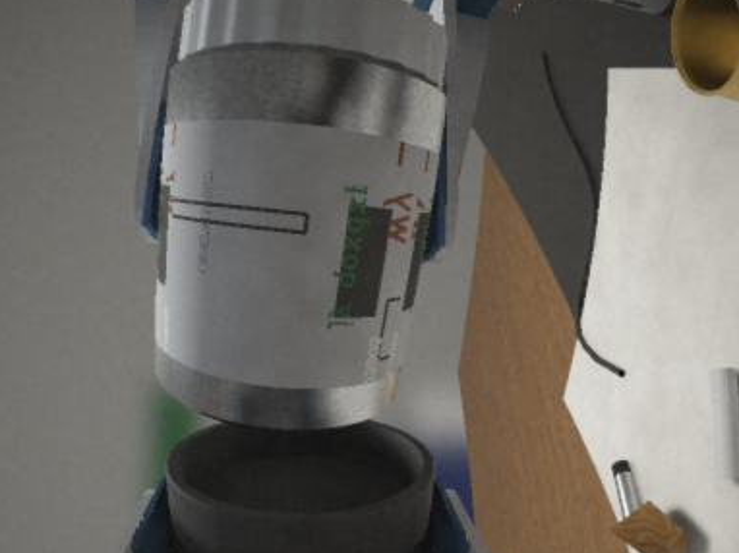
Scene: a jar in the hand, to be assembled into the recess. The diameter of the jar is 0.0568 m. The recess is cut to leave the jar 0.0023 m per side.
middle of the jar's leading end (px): (276, 376)
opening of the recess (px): (300, 452)
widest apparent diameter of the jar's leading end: 221 px
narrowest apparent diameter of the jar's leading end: 92 px
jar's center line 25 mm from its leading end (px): (287, 273)
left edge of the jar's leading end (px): (167, 367)
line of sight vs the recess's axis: 67 degrees
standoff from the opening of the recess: 19.5 mm
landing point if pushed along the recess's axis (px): (277, 452)

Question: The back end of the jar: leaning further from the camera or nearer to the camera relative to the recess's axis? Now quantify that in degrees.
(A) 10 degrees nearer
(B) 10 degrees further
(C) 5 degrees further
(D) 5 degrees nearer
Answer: A

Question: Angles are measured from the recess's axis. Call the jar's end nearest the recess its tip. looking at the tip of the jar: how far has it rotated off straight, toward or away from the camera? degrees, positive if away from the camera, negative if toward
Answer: +10°

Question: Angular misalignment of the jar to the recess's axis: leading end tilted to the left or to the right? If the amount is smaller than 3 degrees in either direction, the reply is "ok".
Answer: left

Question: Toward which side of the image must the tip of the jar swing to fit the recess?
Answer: Right
